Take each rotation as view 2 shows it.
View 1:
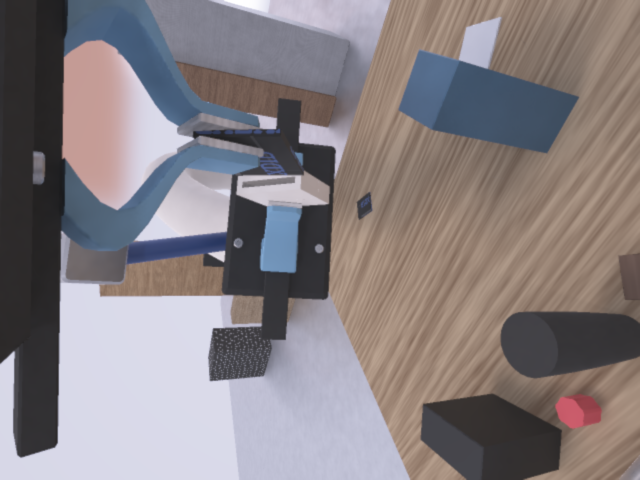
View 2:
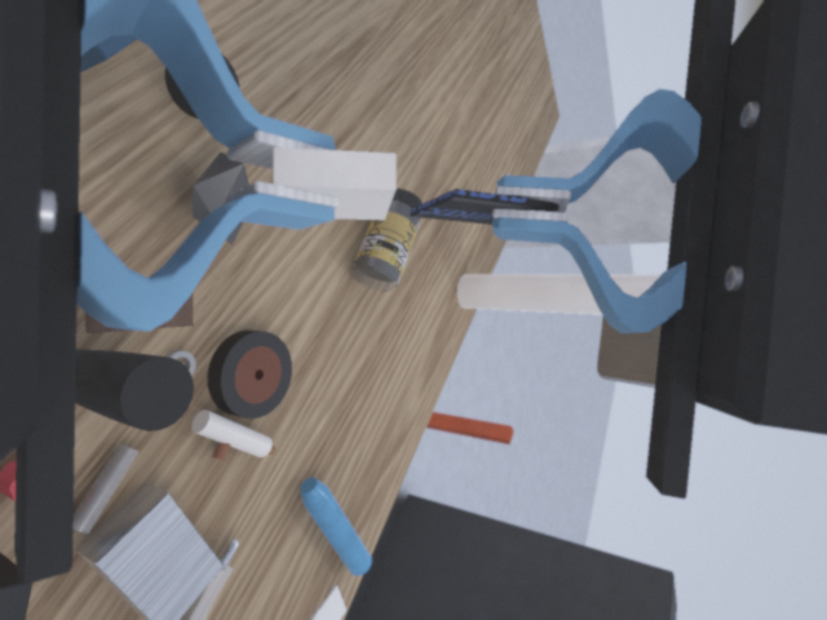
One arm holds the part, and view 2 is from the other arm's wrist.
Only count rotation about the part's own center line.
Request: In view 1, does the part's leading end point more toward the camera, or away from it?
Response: Away

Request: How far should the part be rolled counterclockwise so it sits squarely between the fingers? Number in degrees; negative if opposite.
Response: -2
